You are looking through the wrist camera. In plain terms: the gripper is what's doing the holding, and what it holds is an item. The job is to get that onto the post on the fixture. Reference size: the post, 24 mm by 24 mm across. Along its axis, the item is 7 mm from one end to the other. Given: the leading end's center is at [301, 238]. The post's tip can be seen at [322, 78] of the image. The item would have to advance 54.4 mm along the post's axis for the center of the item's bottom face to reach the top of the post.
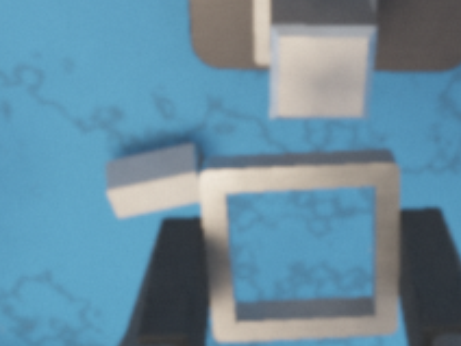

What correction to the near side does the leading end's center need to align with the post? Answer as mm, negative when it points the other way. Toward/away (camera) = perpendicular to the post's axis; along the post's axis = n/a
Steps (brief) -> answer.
Leading end at [301, 238], post at [322, 78]
Gap along the axis ≈ 54.4 mm
Pushed straight on, it lands at [296, 98]
Its miss has a component of 18.4 px to the far side
Scale that way ≈ 3.86 px/mm
Offset = 18.4 / 3.86 = 4.8 mm
Answer: 4.8

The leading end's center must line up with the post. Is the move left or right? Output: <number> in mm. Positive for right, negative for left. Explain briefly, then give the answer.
Leading end at [301, 238], post at [322, 78]
Gap along the axis ≈ 54.4 mm
Pushed straight on, it lands at [296, 98]
Its miss has a component of 26.7 px left
Scale that way ≈ 4.27 px/mm
Offset = 26.7 / 4.27 = 6.3 mm
Answer: 6.3

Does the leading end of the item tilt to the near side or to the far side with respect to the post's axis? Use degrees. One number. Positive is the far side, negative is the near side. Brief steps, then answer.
Leading end at [301, 238]
10 mm back along its center line: [303, 263]
If it were straight, that would be at [303, 273]
The difference has a component of 9.1 px to the near side
At about 4.52 px/mm, that's 9.1 / 4.52 = 2.0 mm
Its back end leans asin(2.0 / 10) = 12° that way, so its leading end points to the far side
Answer: 12

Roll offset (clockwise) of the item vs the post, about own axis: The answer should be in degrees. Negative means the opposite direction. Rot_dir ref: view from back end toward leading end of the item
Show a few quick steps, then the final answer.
Across its leading end, its midline runs from [210, 242] to [393, 234]
Matched to the post, that would run from [209, 237] to [393, 239]
So it's rolled about 3° counterclockwise
Answer: -3

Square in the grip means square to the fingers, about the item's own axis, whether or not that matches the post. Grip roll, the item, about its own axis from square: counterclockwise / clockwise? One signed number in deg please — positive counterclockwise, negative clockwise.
0
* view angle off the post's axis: 26°
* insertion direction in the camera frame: [-0.01, -0.59, 0.81]
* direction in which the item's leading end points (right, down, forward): [-0.02, -0.41, 0.91]
